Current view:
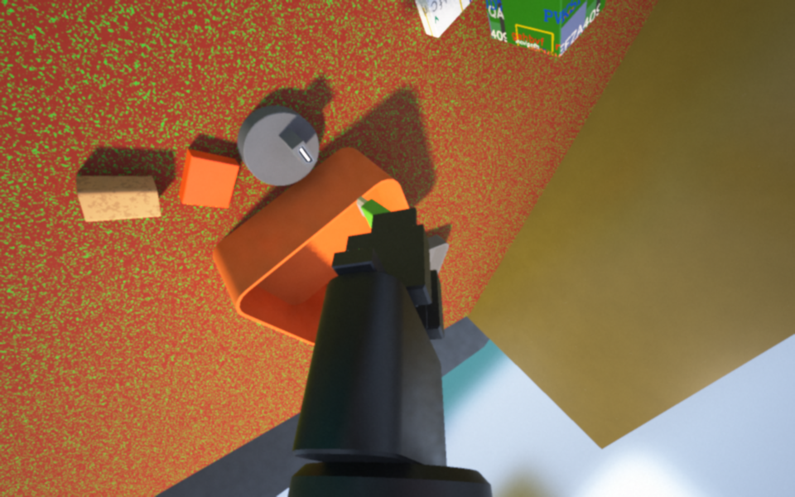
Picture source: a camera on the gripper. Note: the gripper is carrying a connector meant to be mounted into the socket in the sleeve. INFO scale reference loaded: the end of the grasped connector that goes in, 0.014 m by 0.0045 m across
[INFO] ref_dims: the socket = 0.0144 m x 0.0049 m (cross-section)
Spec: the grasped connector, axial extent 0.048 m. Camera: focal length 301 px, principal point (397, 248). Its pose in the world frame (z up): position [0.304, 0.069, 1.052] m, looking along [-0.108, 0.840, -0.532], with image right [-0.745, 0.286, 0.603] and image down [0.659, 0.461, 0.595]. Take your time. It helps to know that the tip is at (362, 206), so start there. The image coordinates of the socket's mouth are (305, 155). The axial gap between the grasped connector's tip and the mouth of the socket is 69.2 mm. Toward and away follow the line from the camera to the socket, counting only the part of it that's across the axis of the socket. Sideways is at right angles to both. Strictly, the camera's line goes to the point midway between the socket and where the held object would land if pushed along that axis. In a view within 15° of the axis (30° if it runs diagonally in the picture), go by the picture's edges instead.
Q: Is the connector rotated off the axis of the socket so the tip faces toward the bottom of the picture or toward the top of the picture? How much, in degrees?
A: 6° down
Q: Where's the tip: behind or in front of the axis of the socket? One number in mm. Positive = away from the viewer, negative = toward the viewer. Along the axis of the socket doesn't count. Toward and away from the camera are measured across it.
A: +2.6
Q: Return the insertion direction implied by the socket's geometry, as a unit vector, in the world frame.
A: [0.00, 0.00, -1.00]
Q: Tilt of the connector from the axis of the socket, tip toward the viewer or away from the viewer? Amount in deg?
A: 6° away
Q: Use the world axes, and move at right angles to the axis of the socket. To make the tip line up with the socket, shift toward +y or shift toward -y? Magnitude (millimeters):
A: 2.4 mm -y
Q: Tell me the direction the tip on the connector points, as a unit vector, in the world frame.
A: [0.08, 0.12, -0.99]
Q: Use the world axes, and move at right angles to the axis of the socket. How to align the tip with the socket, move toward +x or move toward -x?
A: +x
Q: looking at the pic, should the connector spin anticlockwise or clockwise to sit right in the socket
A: anticlockwise
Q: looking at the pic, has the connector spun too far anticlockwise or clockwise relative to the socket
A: clockwise
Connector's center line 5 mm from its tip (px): (367, 210)
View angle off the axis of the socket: 34°
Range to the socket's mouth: 23.0 cm
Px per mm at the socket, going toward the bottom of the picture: 1.4
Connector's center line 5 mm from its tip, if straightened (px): (366, 211)
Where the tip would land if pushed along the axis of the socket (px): (309, 156)
